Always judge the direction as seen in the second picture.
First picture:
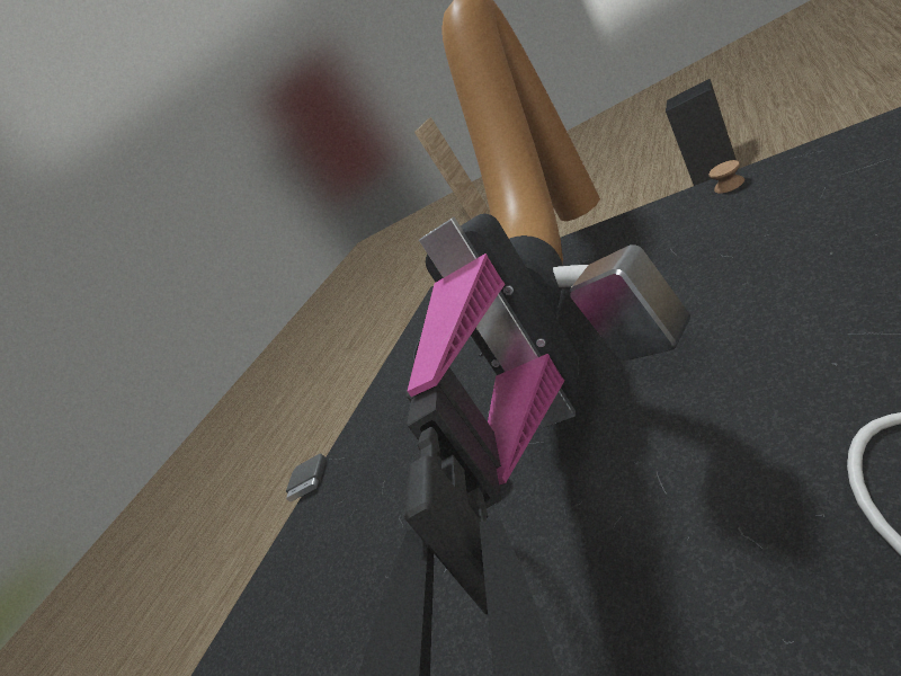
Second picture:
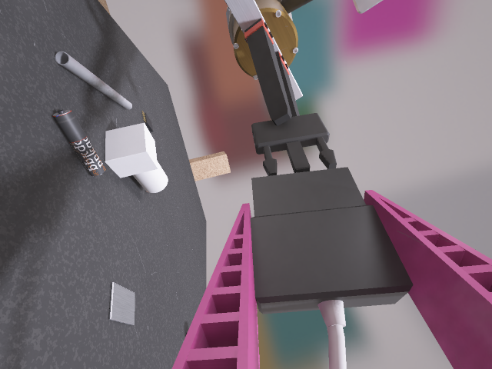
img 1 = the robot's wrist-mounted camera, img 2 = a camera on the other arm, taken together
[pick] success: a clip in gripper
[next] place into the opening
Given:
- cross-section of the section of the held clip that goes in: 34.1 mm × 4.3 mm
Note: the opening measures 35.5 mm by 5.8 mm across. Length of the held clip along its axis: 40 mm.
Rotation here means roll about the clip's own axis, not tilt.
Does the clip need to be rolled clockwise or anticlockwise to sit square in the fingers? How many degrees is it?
26° anticlockwise
